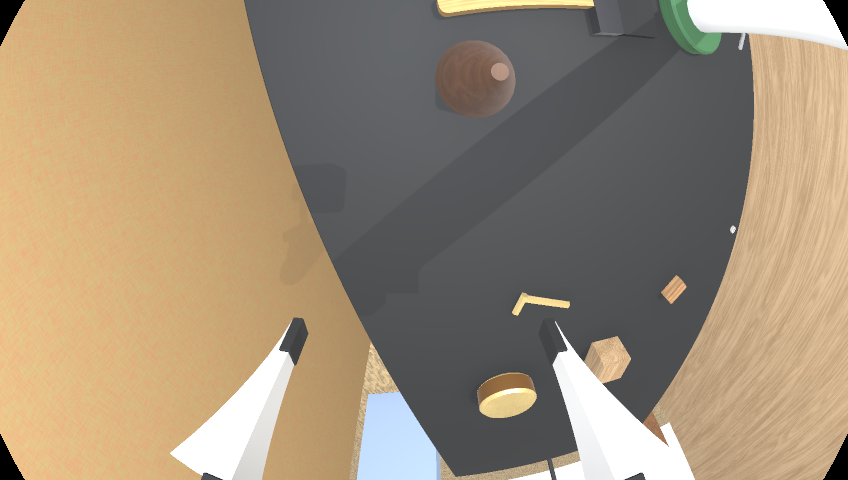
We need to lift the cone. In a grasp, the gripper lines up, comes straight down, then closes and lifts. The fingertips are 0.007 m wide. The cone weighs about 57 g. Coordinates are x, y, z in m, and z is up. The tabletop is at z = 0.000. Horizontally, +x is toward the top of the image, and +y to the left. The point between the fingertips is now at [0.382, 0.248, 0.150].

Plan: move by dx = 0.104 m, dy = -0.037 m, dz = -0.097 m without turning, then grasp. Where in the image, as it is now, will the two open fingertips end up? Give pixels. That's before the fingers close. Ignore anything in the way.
[399, 73] and [561, 84]

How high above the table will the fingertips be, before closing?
0.053 m

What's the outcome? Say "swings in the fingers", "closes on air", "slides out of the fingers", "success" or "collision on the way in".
success
